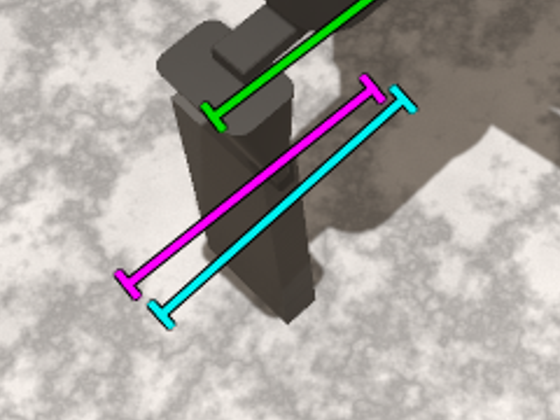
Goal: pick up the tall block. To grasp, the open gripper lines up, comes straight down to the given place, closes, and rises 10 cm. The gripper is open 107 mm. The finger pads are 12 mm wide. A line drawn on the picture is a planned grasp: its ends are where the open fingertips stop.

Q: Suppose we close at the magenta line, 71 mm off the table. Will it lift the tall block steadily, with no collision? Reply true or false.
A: true
